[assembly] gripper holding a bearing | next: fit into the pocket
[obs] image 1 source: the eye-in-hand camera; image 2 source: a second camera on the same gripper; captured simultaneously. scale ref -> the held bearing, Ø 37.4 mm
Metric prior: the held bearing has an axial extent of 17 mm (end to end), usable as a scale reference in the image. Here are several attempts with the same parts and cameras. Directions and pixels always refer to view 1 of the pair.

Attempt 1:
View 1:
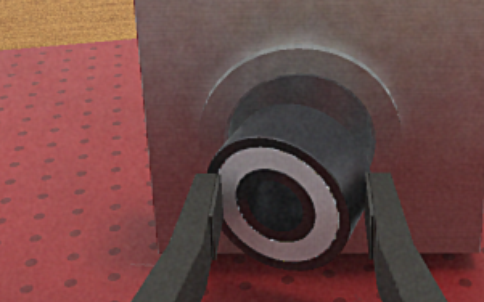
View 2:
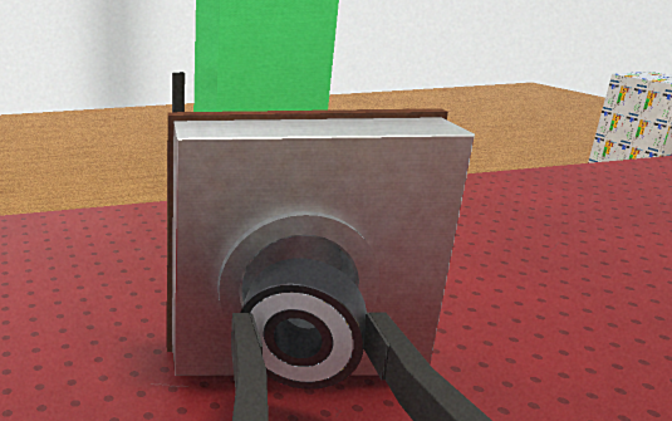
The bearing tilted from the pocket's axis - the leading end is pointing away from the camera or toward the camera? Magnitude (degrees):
3° toward

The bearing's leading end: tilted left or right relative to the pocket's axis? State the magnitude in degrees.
21° right

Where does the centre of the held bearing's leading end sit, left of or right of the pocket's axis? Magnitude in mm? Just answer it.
0.3 mm right

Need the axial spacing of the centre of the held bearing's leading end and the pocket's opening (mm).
8.2

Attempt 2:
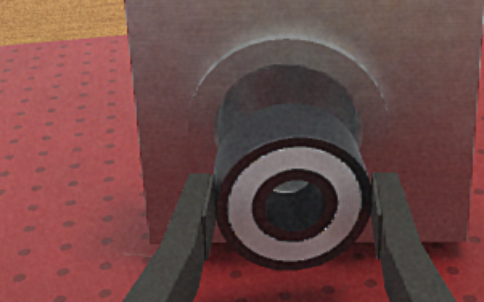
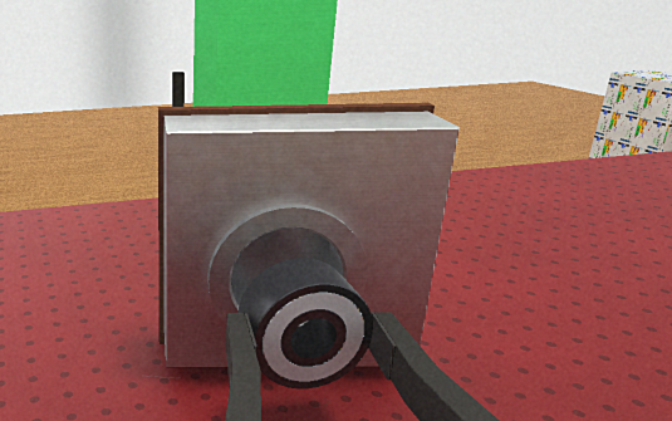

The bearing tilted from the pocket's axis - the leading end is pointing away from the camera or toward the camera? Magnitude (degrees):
0°

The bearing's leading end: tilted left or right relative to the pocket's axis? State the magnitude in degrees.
8° left

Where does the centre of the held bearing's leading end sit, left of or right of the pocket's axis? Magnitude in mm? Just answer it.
0.3 mm right

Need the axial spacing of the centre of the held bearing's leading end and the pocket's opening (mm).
11.0

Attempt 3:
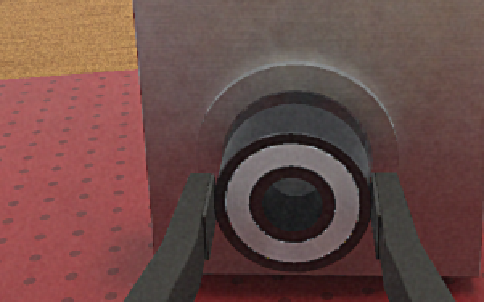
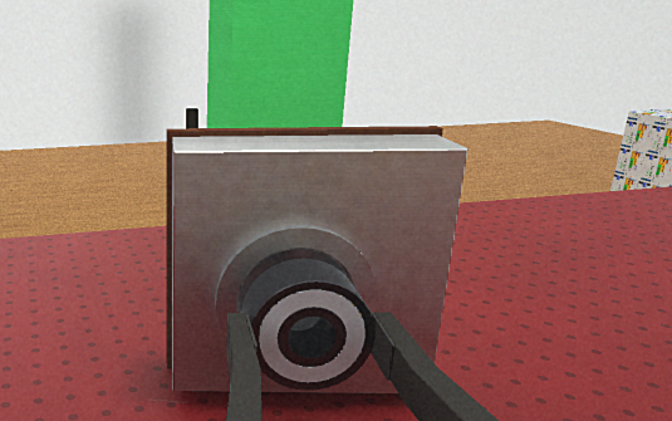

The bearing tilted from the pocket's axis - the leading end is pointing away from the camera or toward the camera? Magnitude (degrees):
0°

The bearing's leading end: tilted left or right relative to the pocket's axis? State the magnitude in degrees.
0°

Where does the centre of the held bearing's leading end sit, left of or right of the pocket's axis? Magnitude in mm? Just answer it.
0.1 mm left

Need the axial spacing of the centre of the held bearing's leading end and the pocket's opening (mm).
6.4
